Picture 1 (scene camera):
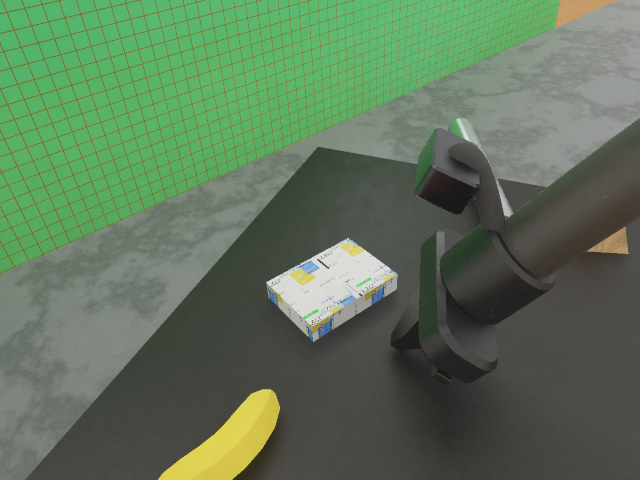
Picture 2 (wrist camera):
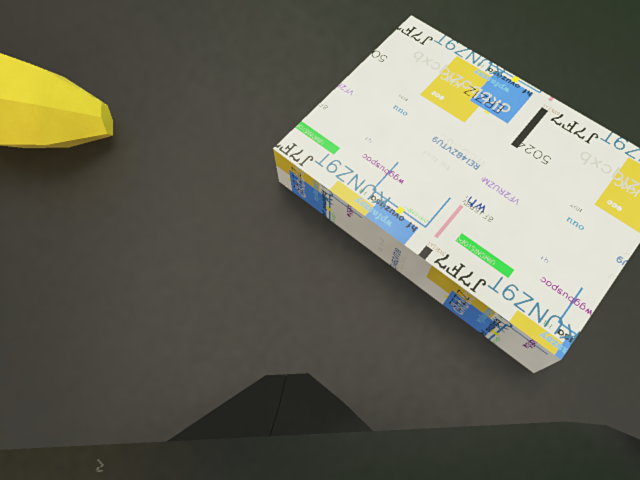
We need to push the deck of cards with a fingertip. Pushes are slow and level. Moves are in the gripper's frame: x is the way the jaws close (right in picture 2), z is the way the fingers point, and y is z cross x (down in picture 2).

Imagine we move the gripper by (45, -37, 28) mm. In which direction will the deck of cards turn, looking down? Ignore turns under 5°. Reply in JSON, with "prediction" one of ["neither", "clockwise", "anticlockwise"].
{"prediction": "neither"}
